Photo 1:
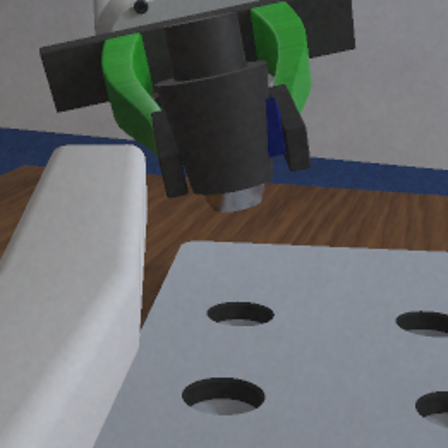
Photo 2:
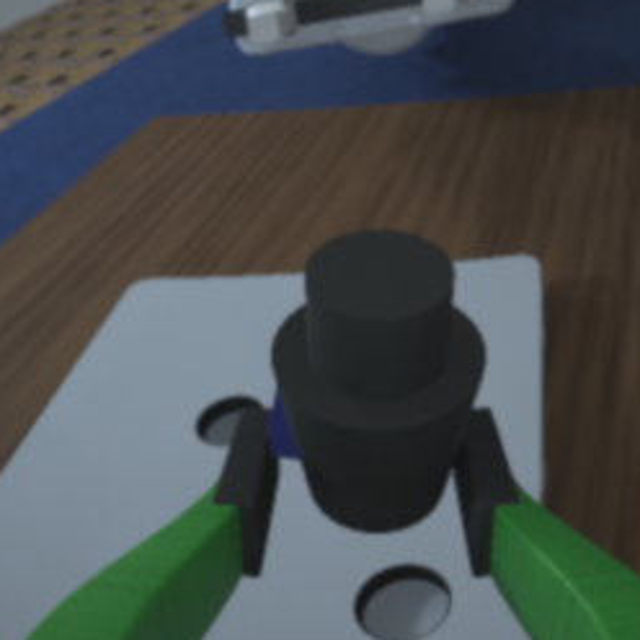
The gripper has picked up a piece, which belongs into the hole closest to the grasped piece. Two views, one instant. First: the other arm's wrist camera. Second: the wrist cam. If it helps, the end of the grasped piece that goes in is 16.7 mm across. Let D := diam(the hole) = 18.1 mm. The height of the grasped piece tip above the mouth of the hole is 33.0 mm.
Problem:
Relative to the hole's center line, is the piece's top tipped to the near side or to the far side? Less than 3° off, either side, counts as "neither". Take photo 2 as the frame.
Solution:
Near side
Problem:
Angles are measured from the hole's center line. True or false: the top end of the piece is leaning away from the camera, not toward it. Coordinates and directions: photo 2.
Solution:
False
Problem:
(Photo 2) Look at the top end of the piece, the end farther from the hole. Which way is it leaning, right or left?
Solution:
Right
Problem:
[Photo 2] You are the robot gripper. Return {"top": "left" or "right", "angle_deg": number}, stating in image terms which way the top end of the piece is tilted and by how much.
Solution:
{"top": "right", "angle_deg": 11}
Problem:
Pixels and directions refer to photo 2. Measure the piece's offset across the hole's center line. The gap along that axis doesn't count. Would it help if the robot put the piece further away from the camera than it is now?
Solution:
No
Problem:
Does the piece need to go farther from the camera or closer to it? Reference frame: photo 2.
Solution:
Closer to the camera, by 1.3 mm.
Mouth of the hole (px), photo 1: [240, 313]
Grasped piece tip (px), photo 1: [237, 205]
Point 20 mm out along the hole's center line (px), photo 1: [242, 247]
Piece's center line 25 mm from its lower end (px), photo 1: [219, 117]
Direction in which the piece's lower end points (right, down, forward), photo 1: [0.20, 0.95, 0.23]
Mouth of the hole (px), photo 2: [402, 602]
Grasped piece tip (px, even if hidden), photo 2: [376, 500]
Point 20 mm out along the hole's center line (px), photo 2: [381, 550]
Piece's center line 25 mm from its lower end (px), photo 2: [377, 406]
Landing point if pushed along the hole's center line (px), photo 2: [410, 594]
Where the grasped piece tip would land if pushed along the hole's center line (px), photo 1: [235, 316]
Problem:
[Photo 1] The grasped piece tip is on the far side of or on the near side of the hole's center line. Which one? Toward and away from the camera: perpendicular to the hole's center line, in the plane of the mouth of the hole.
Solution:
Near side
